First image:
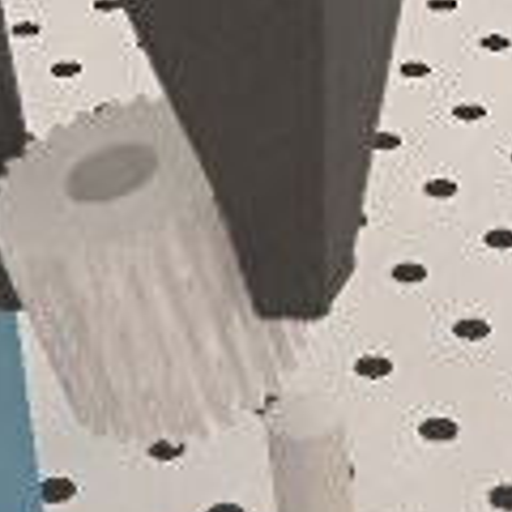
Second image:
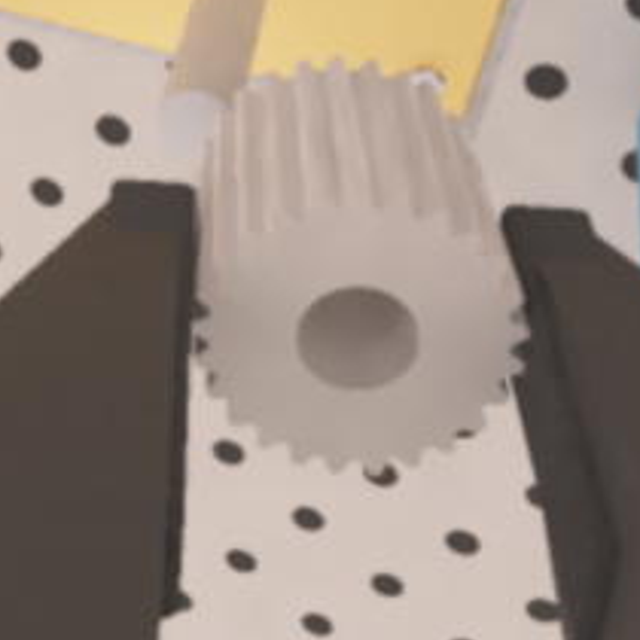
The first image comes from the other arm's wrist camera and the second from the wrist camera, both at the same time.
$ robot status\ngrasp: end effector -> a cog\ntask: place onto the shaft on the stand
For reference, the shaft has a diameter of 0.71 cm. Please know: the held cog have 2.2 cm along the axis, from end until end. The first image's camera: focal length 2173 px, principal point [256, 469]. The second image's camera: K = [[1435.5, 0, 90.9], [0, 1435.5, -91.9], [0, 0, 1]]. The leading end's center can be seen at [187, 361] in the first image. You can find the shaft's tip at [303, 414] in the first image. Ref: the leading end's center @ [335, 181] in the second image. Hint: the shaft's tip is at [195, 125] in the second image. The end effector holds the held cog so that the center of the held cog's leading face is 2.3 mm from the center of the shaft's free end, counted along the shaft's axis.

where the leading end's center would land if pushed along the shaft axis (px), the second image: [337, 164]
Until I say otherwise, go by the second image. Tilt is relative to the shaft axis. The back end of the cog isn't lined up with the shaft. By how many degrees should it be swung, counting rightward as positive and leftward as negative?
-7°
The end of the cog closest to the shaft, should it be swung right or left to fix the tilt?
It should be swung right.
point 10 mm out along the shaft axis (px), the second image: [175, 197]
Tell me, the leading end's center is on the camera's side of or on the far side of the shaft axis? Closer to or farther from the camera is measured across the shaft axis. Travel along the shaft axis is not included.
far side
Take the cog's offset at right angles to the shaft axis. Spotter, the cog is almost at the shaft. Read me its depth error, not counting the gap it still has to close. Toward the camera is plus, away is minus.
-1 mm
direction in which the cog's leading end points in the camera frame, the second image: [0.09, -0.33, 0.94]
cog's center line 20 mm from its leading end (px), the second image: [355, 325]
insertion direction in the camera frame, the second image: [0.22, -0.44, 0.87]
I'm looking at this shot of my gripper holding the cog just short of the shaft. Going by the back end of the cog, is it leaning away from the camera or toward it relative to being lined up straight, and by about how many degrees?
Toward the camera, 9°
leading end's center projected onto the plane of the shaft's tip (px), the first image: [190, 381]
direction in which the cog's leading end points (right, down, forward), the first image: [0.28, 0.71, 0.64]
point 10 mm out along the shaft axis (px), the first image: [292, 322]
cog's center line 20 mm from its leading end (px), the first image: [117, 187]
